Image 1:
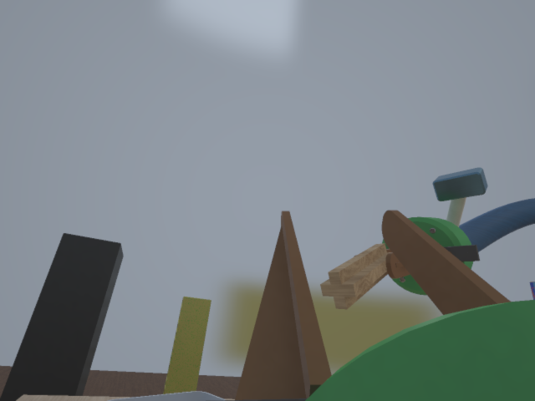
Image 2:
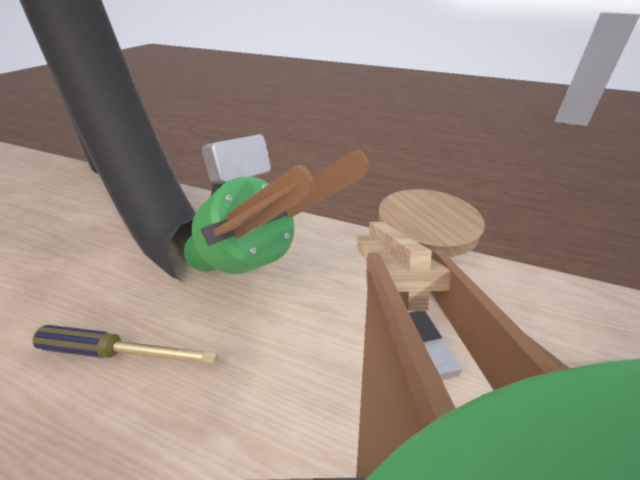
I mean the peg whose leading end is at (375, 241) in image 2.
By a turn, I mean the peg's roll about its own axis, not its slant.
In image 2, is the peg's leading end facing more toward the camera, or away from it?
Away

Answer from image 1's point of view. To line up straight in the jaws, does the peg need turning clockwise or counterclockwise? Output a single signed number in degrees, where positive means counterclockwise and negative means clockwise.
0

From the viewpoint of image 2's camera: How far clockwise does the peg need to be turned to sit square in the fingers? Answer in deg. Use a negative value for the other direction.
0

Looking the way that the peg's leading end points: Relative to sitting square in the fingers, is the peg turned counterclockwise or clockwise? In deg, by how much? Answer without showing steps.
0°
